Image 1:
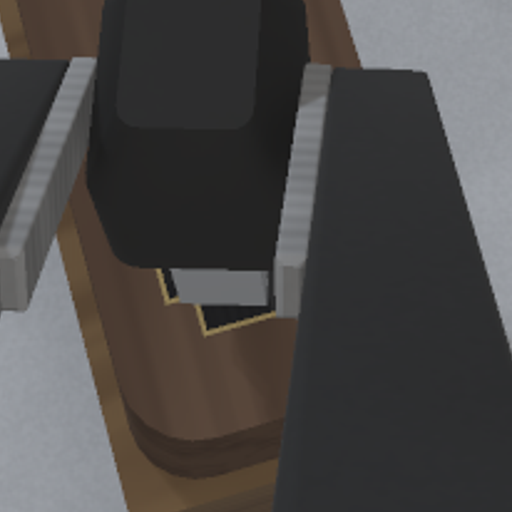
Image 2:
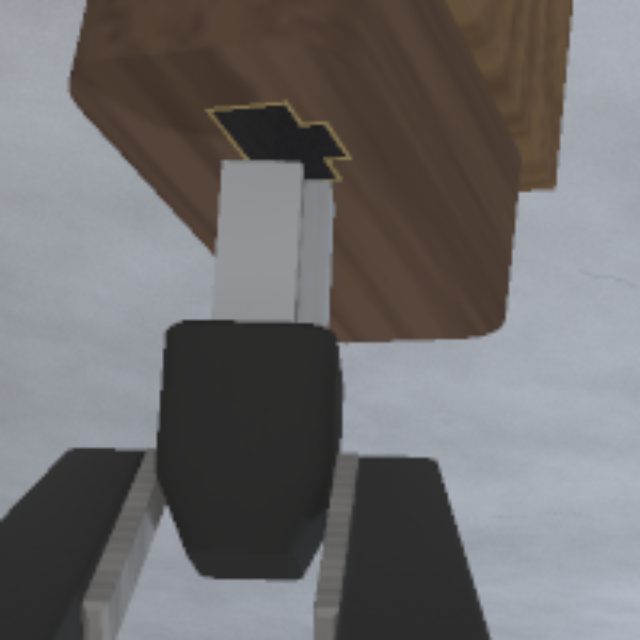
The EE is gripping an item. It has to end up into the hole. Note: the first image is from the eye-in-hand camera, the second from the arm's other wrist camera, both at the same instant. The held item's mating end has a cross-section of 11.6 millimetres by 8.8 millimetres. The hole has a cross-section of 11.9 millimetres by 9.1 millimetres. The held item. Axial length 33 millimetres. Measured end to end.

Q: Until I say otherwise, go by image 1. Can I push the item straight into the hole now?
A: Not yet. Tilt the item's tail end 4.8 degrees right and 4.3 degrees toward the camera, pivoting on its tip. Twist it 19.2 degrees counterclockwise, as seen from its tail end. Then push it straight in.
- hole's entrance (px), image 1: (228, 249)
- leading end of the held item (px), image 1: (228, 234)
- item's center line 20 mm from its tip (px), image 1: (207, 134)
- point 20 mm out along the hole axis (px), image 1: (230, 174)
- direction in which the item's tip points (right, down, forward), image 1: [-0.02, 0.43, 0.90]
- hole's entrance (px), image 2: (276, 145)
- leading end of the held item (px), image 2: (268, 190)
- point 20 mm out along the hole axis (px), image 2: (241, 355)
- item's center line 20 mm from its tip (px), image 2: (255, 411)
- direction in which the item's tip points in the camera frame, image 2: [0.02, -0.96, 0.28]
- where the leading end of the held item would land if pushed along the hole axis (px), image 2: (276, 145)
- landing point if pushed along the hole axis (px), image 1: (228, 250)
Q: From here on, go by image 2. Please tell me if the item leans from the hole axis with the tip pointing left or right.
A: left
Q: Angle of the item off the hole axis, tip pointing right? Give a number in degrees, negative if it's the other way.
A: -5.5
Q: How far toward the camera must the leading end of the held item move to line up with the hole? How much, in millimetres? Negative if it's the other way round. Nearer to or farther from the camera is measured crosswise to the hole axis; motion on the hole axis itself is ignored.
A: 0.0
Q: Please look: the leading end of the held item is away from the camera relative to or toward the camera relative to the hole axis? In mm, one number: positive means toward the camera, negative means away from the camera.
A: 0.0
